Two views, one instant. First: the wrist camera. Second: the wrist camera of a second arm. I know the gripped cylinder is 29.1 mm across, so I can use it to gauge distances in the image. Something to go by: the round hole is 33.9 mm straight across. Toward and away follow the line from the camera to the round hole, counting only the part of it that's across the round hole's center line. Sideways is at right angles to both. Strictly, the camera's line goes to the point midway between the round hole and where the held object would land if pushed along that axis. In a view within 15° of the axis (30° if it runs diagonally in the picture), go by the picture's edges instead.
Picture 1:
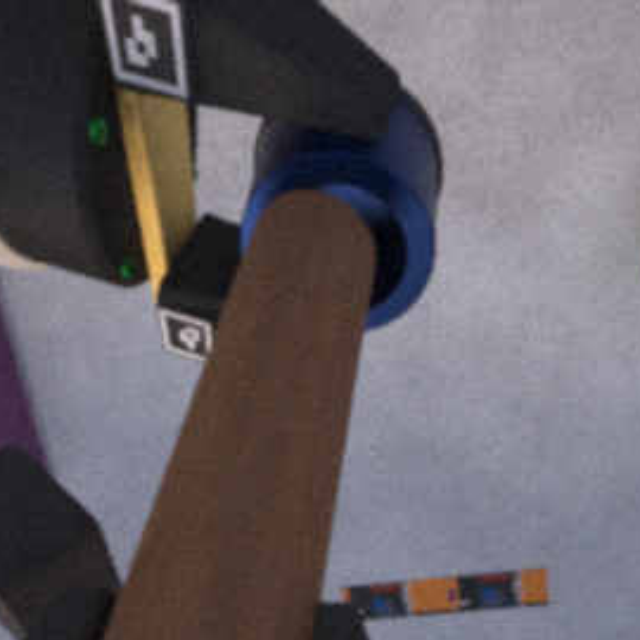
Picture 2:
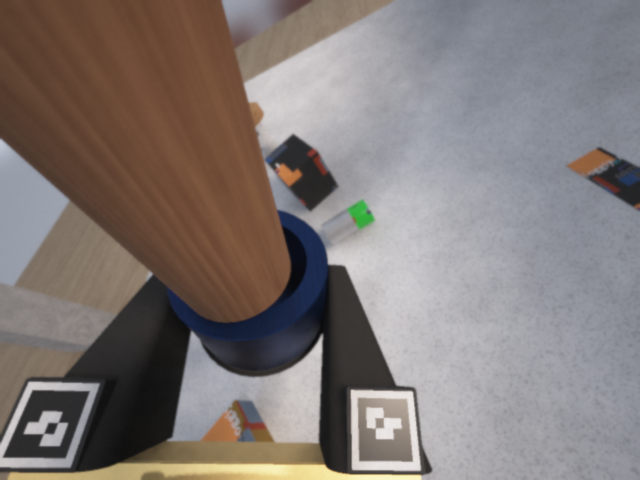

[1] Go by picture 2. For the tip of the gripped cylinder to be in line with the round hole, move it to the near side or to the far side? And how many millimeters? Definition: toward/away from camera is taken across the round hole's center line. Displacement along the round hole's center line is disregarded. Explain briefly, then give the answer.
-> Picture 2: tip at [240, 274], round hole at [250, 261]
Picture 1: tip at [314, 251], round hole at [337, 256]
Let g be the gap along the axis, d the offset away from picture 2's camera, and s the offset to the right in picture 2
s ≈ -3.8 mm
In picture 2 it looks -2.5 mm out along the axis: 0.59 g + 0.81 d + 0.03 s = -2.5
In picture 1 it looks -0.2 mm out along the axis: 0.58 g - 0.37 d + 0.73 s = -0.2
Solving: g = 1.7 mm, d = -4.2 mm
=> 4.2 mm to the far side
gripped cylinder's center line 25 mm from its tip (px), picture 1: [297, 315]
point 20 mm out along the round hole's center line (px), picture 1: [329, 312]
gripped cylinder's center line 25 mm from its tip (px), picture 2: [205, 215]
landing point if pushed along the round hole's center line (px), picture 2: [241, 277]
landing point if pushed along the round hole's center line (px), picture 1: [315, 246]
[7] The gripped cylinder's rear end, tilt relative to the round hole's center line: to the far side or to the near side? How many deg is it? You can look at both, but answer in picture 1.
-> 5° to the near side
